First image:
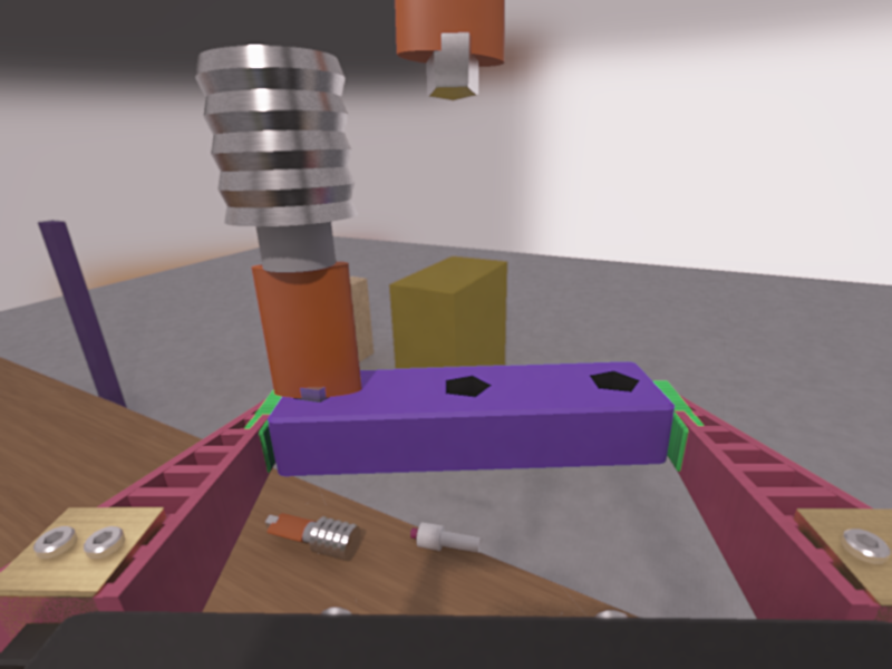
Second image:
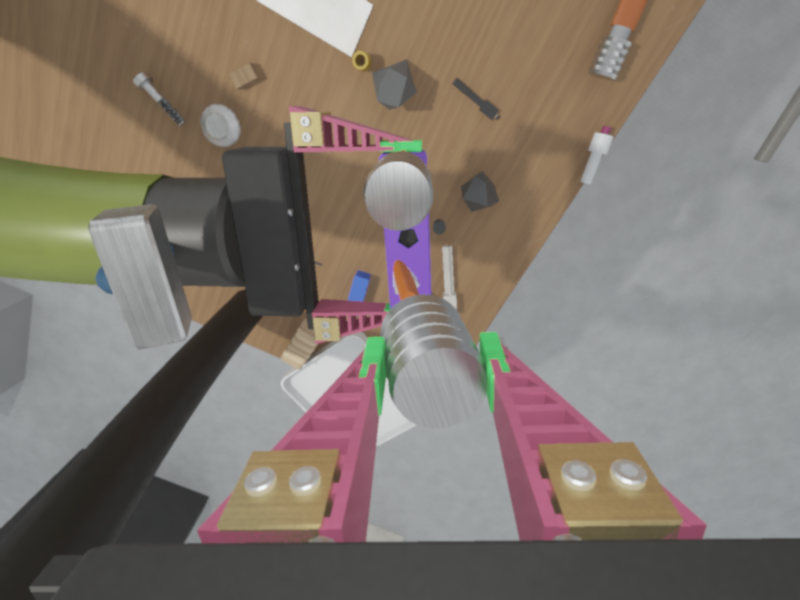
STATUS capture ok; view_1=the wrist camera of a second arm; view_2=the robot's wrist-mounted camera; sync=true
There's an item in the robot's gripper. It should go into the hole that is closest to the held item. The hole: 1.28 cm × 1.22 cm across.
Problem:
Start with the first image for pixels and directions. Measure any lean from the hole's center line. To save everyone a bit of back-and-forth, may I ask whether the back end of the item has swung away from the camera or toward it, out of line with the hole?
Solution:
Away
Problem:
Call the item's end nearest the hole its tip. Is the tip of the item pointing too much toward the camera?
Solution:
Yes
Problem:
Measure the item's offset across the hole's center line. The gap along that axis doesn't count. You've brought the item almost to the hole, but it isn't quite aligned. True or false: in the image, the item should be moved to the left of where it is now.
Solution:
False
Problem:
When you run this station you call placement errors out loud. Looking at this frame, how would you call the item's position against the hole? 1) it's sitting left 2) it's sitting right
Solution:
1
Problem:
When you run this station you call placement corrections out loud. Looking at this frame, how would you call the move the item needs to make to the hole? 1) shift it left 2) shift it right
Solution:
2
